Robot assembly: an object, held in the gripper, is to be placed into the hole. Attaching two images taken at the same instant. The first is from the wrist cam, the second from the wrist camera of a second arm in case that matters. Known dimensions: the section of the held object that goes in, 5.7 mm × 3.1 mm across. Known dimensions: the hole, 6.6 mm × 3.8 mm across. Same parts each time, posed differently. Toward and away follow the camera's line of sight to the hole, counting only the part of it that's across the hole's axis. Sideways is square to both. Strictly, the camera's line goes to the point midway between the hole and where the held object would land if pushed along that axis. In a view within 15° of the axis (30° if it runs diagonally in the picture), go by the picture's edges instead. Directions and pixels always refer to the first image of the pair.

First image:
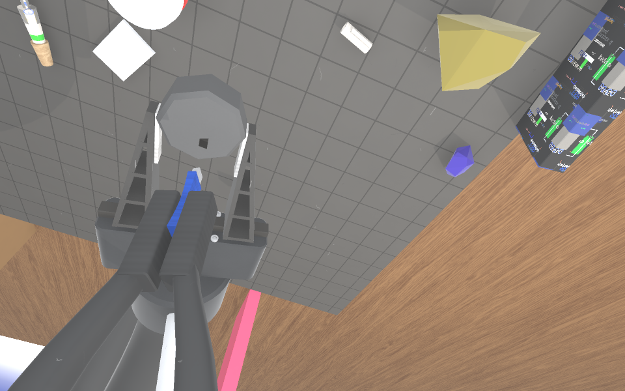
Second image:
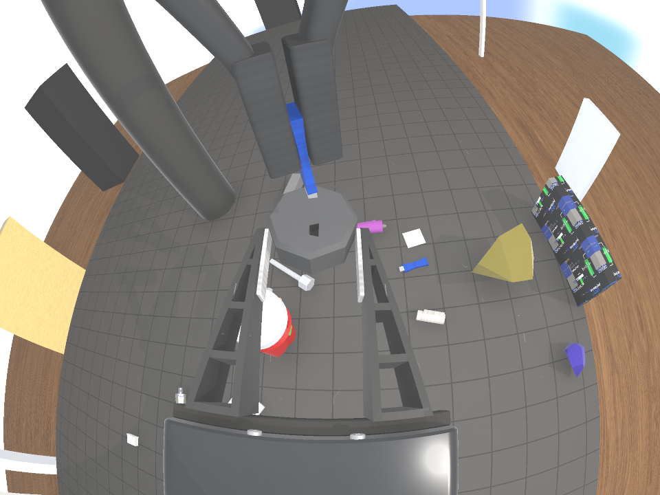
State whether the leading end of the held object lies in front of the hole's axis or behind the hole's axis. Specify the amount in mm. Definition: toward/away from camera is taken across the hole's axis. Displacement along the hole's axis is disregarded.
1.3 mm in front
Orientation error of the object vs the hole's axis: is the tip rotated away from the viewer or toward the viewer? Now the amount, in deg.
0.1° toward
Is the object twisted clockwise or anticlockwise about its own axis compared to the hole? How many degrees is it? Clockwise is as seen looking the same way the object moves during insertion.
17.9° anticlockwise
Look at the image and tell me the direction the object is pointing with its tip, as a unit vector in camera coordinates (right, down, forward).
[0.00, -0.72, 0.69]
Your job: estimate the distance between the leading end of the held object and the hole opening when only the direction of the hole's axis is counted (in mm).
21.2

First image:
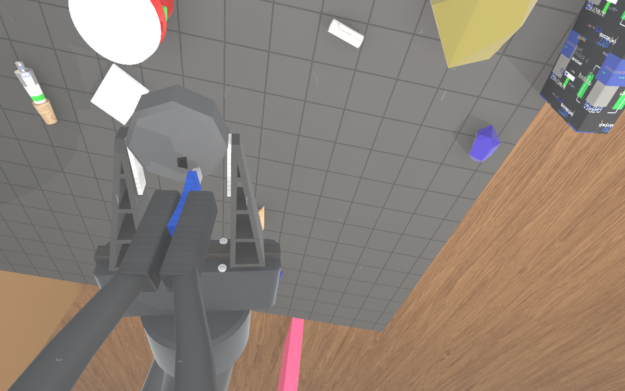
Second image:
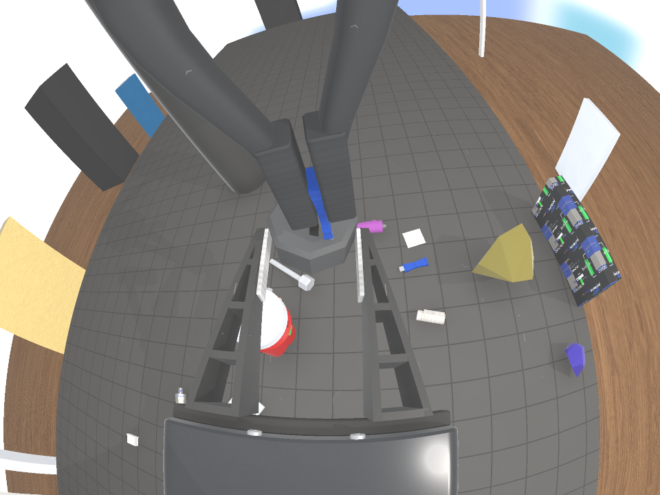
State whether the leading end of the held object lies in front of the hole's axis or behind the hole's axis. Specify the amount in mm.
2.1 mm behind
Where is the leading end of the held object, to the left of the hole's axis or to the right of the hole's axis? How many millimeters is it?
6.8 mm right
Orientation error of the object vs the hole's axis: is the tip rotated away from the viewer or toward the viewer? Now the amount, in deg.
5.4° toward
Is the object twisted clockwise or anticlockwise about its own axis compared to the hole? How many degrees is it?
8.2° anticlockwise
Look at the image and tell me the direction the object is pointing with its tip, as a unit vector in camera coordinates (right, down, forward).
[0.00, -0.72, 0.69]
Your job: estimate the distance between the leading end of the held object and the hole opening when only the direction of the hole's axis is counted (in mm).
1.8

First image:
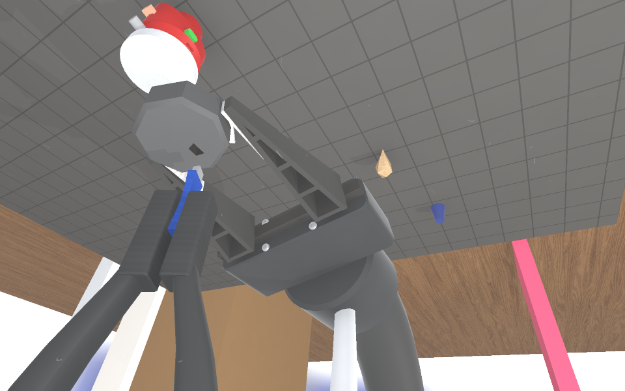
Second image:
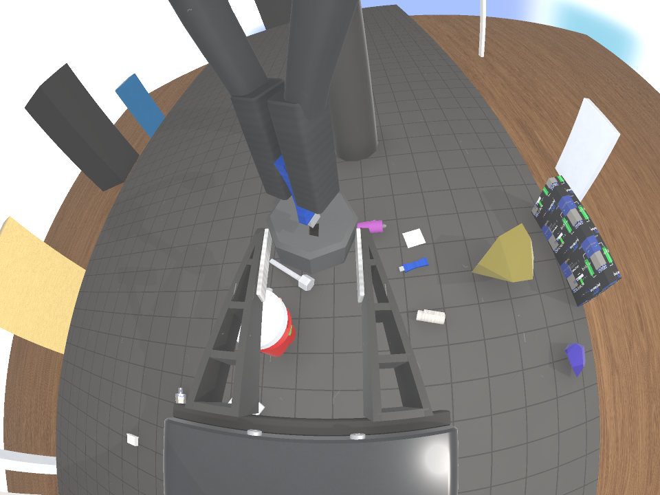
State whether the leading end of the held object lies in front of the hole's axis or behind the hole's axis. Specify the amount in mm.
1.8 mm behind
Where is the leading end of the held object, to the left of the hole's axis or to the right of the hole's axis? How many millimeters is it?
2.8 mm right
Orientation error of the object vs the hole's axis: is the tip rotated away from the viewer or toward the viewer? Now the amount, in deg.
7.6° toward
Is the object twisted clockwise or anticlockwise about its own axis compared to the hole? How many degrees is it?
29.1° clockwise
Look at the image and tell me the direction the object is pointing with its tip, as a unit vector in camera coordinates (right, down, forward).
[0.02, -0.77, 0.64]
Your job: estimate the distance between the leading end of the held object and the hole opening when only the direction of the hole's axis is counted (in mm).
10.5

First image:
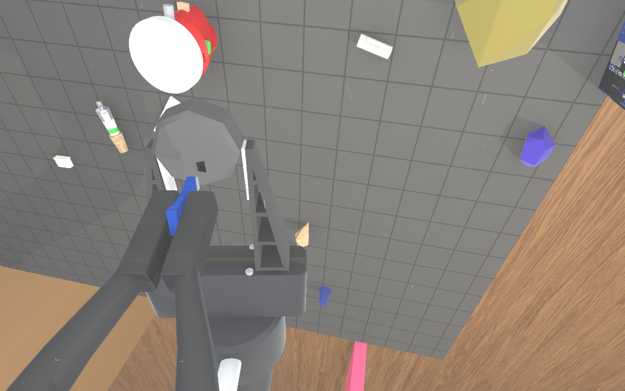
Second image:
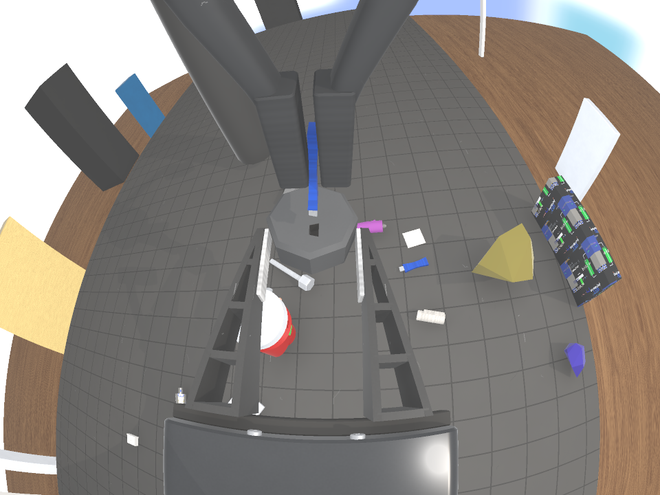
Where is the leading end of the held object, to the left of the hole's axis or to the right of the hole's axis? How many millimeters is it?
0.3 mm right
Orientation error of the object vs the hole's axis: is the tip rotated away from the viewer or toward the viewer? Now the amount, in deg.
10.8° away
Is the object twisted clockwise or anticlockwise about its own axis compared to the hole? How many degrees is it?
0.0°
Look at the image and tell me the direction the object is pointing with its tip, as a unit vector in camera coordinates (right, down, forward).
[-0.08, -0.47, 0.88]
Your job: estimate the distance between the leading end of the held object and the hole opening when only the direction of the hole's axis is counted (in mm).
12.1

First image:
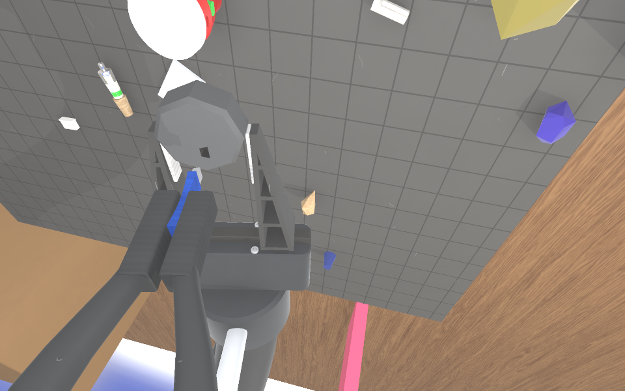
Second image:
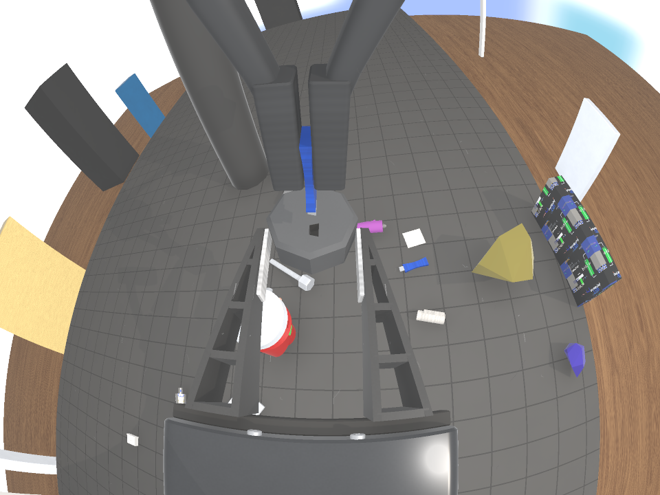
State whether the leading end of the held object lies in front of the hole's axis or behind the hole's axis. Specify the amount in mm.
0.0 mm
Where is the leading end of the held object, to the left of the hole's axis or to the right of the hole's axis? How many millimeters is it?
0.0 mm
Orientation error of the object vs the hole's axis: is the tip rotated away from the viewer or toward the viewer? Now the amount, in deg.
0.0°
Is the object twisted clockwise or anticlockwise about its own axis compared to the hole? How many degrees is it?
0.0°
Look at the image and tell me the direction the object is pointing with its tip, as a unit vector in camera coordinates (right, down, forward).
[0.00, -0.72, 0.69]
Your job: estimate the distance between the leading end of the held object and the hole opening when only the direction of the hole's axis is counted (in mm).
13.3
